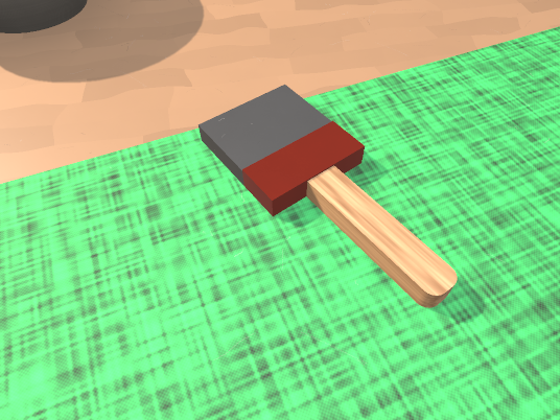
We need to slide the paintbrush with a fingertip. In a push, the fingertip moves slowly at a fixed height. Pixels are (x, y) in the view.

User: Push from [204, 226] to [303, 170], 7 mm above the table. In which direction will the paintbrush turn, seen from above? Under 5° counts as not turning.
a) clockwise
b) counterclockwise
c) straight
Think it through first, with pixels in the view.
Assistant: In the view, it goes mostly right.
The center of mass is at [307, 168].
The push's line passes through the center of mass.
Pushing right, through the center of mass, slides it with almost no turn.
Answer: c
